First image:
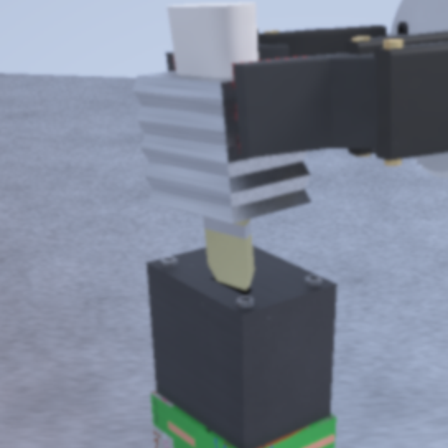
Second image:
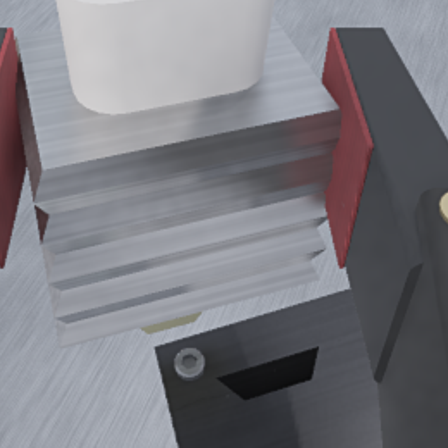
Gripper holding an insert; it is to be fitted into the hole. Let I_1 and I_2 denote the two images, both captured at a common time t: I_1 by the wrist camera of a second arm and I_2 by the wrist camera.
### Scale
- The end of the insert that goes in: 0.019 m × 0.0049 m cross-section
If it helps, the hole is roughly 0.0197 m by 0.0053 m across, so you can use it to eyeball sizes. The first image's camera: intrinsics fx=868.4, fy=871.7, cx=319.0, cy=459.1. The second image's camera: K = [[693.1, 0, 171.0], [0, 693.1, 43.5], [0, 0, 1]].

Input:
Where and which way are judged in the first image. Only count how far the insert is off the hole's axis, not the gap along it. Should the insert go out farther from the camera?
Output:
Yes

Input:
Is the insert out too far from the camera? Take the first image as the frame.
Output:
No

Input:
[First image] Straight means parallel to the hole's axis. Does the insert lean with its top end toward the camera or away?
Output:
away

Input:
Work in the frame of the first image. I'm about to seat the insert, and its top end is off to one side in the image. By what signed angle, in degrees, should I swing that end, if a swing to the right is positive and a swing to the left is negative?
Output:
4°

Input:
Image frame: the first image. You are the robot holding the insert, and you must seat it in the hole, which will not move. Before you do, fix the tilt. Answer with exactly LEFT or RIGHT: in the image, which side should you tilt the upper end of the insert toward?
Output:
RIGHT
